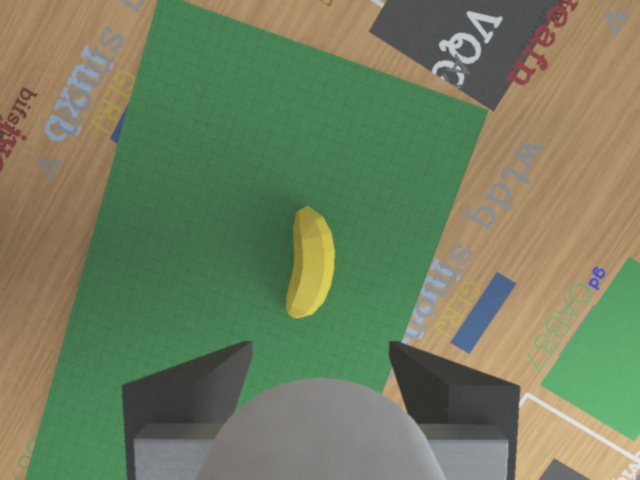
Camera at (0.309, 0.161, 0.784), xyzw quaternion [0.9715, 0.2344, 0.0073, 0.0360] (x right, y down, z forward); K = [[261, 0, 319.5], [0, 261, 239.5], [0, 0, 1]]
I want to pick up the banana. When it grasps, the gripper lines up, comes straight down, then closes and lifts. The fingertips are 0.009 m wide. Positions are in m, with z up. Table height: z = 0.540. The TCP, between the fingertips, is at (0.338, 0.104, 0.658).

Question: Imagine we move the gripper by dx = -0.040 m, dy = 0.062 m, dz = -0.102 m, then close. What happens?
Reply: It slips out as the fingers close.
